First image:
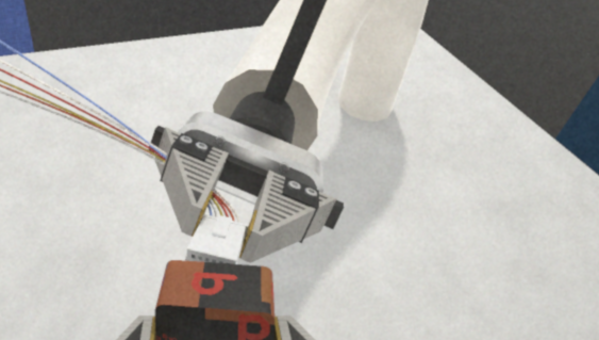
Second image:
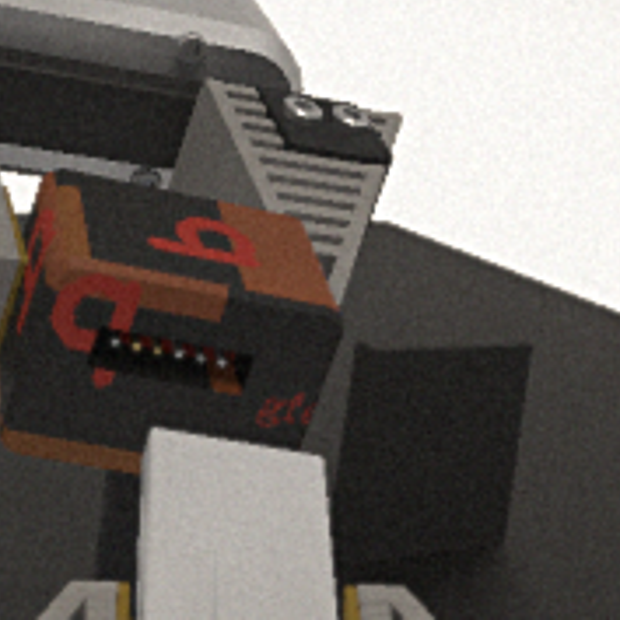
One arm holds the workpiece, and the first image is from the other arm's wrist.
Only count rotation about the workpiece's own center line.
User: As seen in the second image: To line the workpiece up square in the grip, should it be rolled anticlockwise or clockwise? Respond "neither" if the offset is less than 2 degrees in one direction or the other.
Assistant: Anticlockwise

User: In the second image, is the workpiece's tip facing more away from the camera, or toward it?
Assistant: Away

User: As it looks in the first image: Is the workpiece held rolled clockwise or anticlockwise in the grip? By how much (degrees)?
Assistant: 12 degrees anticlockwise

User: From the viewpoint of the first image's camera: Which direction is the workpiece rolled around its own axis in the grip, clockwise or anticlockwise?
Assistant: Anticlockwise

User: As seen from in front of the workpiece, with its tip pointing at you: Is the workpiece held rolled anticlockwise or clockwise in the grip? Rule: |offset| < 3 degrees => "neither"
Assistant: Anticlockwise
